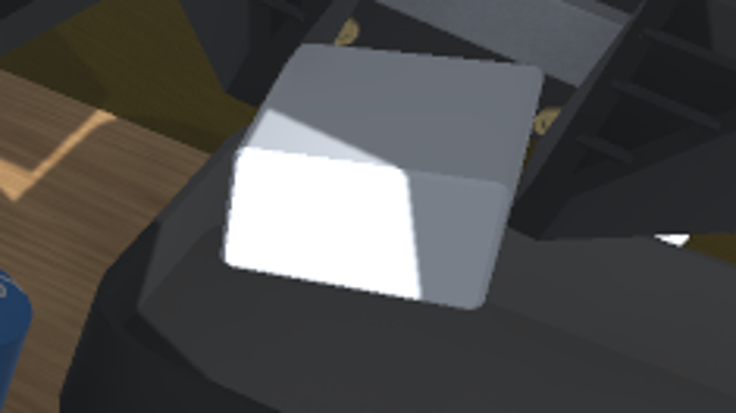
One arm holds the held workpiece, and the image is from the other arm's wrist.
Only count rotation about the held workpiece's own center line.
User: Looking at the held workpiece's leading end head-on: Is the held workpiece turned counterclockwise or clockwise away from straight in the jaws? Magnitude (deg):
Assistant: counterclockwise, 19°
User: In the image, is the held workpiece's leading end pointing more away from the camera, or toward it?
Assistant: toward
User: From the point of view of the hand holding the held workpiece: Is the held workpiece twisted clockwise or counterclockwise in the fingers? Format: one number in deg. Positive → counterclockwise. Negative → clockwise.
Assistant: -19
